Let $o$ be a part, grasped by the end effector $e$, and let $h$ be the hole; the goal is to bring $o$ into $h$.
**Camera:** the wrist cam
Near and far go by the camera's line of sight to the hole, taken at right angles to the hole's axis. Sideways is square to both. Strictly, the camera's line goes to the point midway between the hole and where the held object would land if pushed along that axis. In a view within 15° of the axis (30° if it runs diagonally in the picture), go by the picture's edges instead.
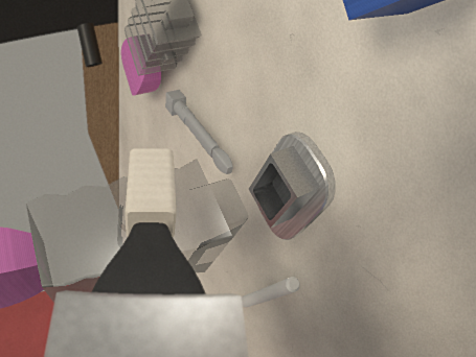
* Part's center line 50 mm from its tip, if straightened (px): (55, 265)
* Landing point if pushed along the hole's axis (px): (293, 186)
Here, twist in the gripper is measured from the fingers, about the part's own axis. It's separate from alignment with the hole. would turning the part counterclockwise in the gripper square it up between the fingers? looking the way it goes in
yes
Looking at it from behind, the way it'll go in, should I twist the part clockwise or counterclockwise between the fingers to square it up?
counterclockwise
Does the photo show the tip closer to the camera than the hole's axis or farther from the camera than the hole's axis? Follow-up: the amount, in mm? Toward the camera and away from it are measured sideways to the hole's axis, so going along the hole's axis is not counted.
Closer, 13.7 mm
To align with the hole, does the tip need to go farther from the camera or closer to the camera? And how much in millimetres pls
Farther, 13.7 mm
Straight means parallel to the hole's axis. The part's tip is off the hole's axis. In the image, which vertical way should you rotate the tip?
Up
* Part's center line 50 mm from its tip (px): (53, 258)
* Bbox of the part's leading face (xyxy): [215, 177, 249, 240]
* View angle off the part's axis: 66 degrees
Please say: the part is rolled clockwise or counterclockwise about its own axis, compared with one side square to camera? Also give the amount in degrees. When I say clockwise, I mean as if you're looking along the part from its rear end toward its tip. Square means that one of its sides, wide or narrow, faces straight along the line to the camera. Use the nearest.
Counterclockwise, 19 degrees
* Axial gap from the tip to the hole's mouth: 23.3 mm
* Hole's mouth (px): (270, 192)
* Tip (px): (230, 211)
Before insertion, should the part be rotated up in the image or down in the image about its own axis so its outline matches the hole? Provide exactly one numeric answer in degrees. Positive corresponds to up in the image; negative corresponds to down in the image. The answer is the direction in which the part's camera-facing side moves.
+1
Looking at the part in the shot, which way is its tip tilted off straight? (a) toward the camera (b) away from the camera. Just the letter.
a
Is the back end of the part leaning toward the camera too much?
No
